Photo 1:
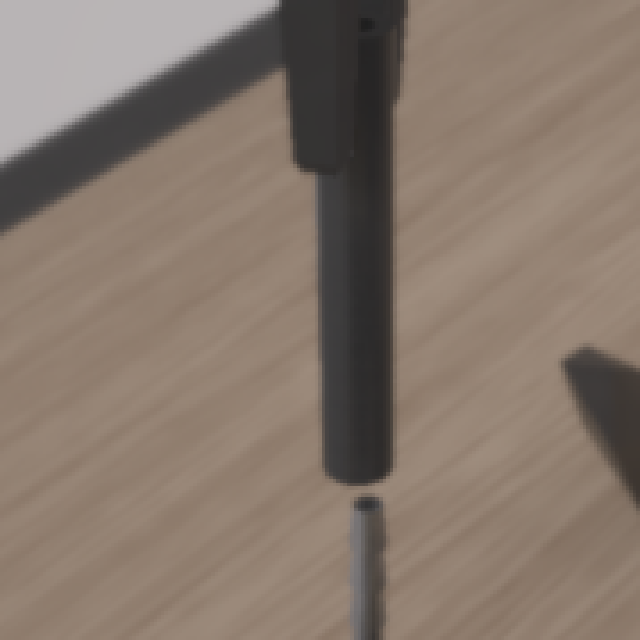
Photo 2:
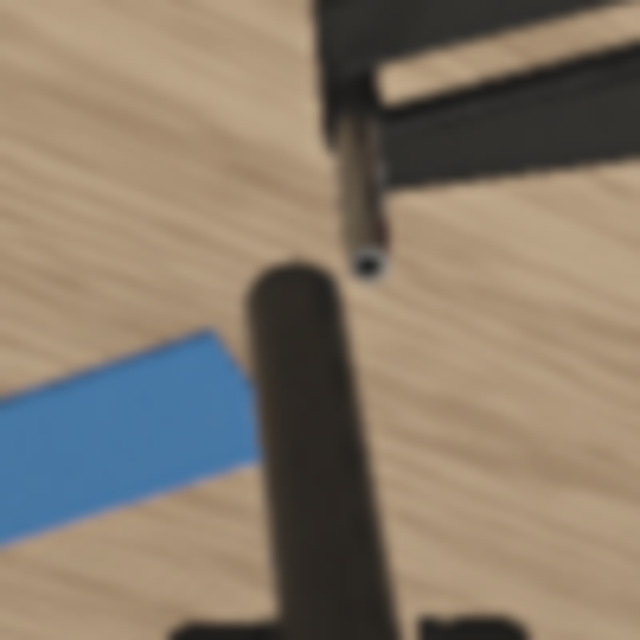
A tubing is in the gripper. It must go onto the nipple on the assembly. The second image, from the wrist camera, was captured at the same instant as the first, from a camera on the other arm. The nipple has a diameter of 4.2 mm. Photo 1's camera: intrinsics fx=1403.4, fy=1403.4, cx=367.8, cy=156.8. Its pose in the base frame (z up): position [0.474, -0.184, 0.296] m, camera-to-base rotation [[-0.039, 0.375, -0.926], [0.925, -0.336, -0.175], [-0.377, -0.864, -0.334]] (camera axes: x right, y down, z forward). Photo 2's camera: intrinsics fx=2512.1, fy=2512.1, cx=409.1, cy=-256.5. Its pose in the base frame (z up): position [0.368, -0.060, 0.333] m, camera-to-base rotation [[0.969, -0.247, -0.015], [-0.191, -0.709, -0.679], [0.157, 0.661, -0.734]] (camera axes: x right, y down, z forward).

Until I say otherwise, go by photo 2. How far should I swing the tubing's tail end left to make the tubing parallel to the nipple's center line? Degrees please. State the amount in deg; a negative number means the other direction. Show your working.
Leading end at (293, 302)
30 mm back along its center line: (328, 547)
If it were straight, that would be at (307, 550)
The difference has a component of 20.6 px right
At about 14.96 px/mm, that's 20.6 / 14.96 = 1.4 mm
Its tail end leans asin(1.4 / 30) = 3° that way, so its leading end points left
So: 3
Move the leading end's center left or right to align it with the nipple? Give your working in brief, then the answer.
Leading end at (293, 302), nipple at (369, 266)
Gap along the axis ≈ 0.3 mm
Pushed straight on, it lands at (293, 300)
Its miss has a component of 78.4 px left
Scale that way ≈ 12.81 px/mm
Offset = 78.4 / 12.81 = 6.1 mm
So: Right
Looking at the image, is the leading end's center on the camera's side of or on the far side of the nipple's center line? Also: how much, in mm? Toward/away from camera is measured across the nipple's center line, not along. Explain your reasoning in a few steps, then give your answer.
Photo 2: leading end at (293, 302), nipple at (369, 266)
Photo 1: leading end at (358, 465), nipple at (368, 504)
Let g be the gap along the axis, d the offset away from photo 2's camera, and s the offset to the right in photo 2
s ≈ -6.1 mm
In photo 2 it looks 2.1 mm out along the axis: 0.53 g + 0.85 d + 0.02 s = 2.1
In photo 1 it looks 4.1 mm out along the axis: 0.81 g + 0.13 d - 0.57 s = 4.1
Solving: g = 0.4 mm, d = 2.4 mm
So: 2.4 mm to the far side
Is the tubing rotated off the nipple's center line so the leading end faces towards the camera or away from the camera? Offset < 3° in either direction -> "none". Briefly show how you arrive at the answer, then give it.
If it were straight, the tubing would be seen about 33° from end-on
It's seen about 33° from end-on
Its tail end leans 33 - 33 = 0°
So: none
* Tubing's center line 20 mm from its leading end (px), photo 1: (356, 306)
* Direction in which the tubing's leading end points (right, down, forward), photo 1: [0.01, 0.91, 0.42]
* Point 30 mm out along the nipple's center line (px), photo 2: (396, 508)
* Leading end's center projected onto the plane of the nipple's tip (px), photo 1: (358, 467)
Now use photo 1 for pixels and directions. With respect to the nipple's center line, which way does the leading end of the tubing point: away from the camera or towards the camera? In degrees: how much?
3° away
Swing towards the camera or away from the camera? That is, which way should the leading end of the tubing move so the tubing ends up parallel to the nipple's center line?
Towards
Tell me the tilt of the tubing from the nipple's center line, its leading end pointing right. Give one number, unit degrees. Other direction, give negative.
0
